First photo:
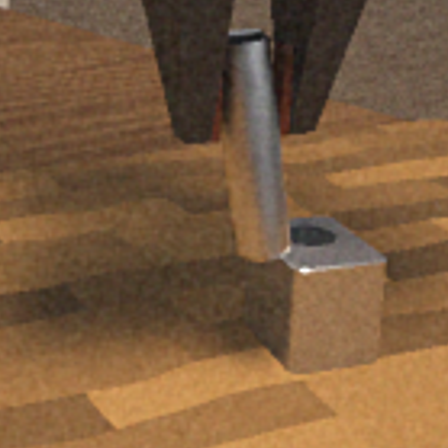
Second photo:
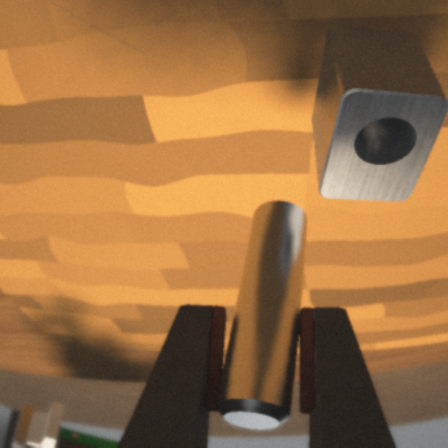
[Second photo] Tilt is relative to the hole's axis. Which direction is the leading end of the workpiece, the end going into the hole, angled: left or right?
right

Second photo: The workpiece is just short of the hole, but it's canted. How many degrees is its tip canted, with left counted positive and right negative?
-4°

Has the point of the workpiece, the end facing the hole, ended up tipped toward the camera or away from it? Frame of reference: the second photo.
Away from it

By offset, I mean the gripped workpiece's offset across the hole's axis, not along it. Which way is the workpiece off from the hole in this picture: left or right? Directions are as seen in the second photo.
left

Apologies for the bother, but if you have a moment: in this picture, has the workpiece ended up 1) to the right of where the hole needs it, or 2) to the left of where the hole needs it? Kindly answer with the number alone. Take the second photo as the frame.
2

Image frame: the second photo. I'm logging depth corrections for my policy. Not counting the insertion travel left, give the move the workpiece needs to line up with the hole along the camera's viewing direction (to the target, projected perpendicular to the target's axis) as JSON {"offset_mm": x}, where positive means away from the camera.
{"offset_mm": -14.6}

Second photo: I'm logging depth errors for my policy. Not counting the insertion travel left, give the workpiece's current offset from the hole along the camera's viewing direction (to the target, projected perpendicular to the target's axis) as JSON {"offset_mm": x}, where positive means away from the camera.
{"offset_mm": 14.6}
